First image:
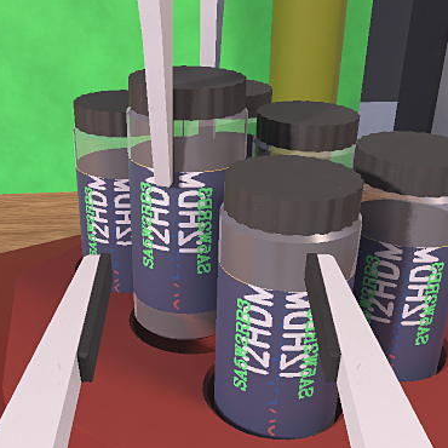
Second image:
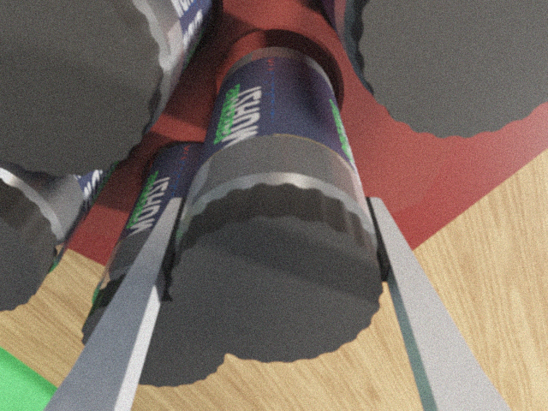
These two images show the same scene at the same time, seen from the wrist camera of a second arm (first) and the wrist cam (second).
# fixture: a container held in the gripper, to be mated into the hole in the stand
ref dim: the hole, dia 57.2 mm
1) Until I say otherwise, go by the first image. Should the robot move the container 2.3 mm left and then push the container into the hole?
No. That move goes the wrong way. Move the container 2.3 mm right. Then slide it straight in.
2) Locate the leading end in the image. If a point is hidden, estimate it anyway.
x=186, y=312
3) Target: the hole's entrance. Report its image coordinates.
x=191, y=317
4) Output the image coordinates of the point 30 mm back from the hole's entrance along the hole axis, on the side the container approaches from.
x=191, y=263
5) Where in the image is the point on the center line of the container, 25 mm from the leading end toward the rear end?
x=186, y=268
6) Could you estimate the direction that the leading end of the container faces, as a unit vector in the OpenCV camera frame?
[-0.02, 0.89, 0.46]
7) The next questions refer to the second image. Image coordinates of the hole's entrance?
x=275, y=97
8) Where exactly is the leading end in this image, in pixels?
x=275, y=104
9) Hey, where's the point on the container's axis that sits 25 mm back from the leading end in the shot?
x=275, y=129
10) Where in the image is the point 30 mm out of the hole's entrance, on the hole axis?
x=275, y=126
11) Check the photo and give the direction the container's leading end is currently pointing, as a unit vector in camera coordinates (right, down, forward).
[0.00, -0.58, 0.81]
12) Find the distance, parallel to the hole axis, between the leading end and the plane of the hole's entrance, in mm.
2.4 mm
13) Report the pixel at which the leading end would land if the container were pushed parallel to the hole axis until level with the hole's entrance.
x=275, y=102
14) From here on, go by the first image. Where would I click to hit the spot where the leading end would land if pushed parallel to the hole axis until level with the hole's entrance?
x=186, y=317
